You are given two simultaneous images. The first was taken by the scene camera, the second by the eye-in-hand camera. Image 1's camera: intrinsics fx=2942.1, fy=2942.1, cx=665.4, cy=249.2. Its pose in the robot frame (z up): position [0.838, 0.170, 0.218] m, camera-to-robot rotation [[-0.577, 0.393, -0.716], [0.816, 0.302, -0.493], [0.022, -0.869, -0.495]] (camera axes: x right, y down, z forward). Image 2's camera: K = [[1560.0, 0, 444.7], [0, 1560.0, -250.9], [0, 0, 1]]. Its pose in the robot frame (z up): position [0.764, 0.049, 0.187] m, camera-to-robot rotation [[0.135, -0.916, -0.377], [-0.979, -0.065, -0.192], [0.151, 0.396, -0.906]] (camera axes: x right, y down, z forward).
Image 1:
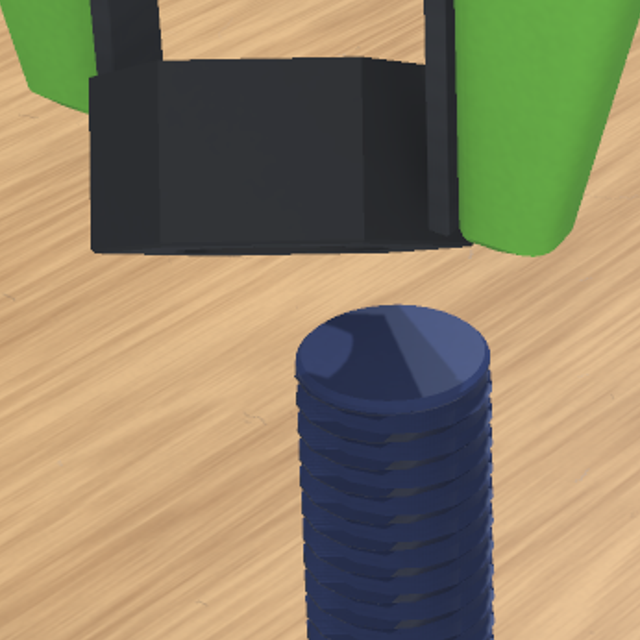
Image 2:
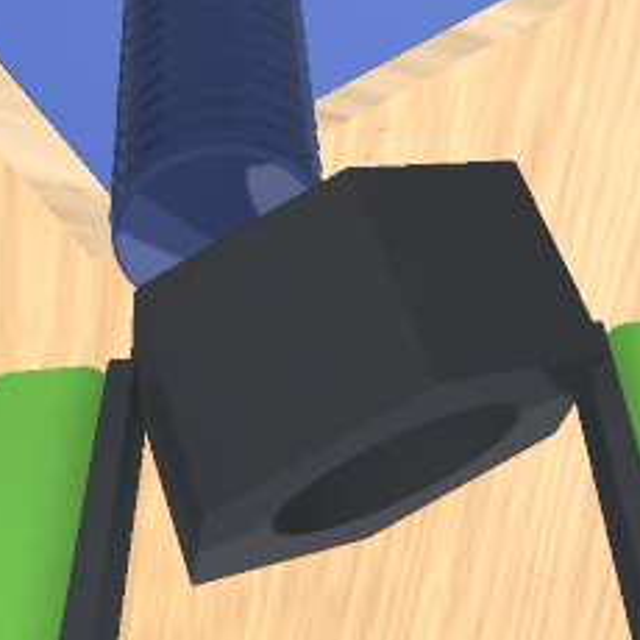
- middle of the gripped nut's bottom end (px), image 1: [283, 250]
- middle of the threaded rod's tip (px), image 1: [392, 351]
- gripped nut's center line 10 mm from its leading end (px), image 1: [281, 120]
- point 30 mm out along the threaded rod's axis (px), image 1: [383, 5]
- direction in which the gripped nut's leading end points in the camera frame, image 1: [0.02, 1.00, -0.03]
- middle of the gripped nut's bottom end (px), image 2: [320, 267]
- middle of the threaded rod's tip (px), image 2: [219, 235]
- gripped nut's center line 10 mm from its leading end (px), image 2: [376, 413]
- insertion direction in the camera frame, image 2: [-0.15, -0.40, 0.91]
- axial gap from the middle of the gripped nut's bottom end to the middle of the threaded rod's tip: 0.010 m
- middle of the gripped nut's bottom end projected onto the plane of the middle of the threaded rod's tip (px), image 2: [309, 174]
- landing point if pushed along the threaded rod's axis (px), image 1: [288, 356]
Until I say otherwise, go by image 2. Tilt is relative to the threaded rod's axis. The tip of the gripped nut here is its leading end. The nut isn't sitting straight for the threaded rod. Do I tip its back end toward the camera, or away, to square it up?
Toward
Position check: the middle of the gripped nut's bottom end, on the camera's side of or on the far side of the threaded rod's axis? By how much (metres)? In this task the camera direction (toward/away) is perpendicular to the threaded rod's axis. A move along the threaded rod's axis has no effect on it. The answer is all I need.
camera's side, 0.005 m
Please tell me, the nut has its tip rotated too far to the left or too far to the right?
Too far to the left.
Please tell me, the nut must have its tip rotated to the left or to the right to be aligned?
To the right.
